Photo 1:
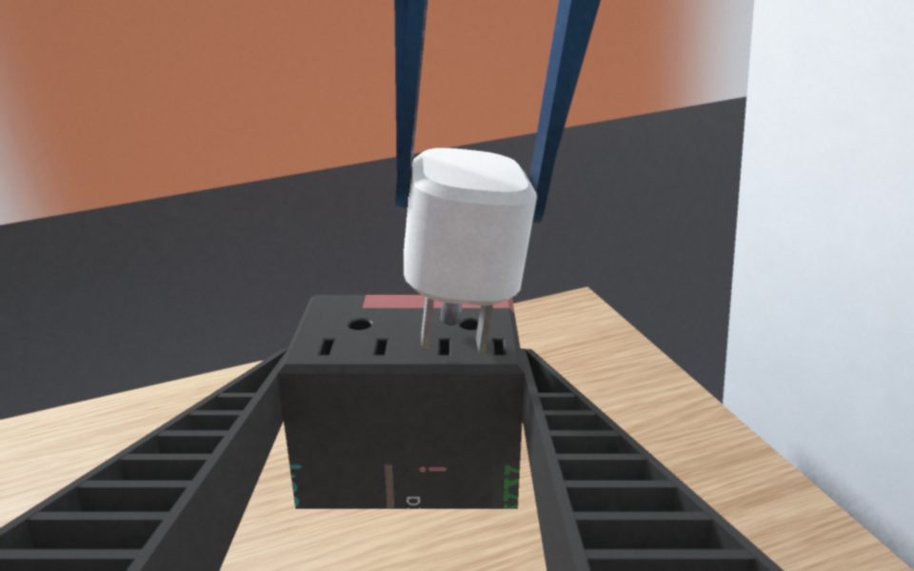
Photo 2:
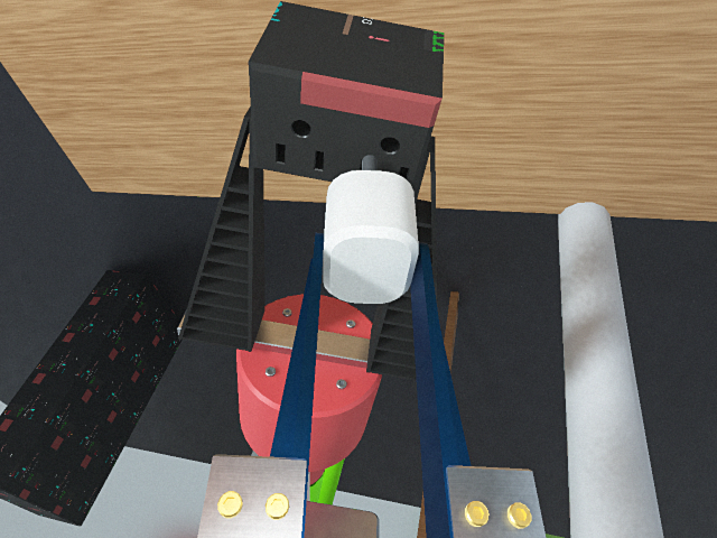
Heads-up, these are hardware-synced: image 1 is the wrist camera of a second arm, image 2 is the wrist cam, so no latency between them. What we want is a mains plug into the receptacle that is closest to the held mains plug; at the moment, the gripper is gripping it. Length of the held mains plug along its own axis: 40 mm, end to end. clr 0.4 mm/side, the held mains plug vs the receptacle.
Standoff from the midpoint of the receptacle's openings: 3 mm
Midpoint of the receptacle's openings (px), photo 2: (386, 160)
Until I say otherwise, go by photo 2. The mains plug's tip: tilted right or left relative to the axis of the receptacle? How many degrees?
Left, 7 deg
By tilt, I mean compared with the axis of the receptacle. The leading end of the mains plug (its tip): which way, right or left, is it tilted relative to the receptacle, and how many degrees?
Left, 7°
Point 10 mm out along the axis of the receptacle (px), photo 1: (471, 298)
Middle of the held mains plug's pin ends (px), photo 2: (368, 174)
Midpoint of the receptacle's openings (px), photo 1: (471, 335)
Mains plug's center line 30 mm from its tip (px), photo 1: (467, 212)
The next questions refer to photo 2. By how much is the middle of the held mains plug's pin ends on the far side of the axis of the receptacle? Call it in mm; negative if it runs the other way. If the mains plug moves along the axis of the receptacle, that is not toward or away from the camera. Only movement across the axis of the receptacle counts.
4
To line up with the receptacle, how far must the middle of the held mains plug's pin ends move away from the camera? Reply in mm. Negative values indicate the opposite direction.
-4
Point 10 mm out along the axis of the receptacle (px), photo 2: (383, 181)
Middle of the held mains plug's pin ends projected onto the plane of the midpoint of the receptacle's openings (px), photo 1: (451, 344)
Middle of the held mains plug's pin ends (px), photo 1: (451, 333)
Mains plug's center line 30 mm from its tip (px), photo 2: (368, 246)
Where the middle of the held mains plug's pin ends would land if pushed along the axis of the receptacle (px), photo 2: (369, 168)
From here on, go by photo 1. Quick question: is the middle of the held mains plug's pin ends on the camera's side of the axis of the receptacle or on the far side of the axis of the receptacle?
Camera's side
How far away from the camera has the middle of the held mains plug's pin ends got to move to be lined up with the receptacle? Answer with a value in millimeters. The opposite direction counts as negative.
4
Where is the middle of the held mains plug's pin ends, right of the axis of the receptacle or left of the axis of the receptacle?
Left
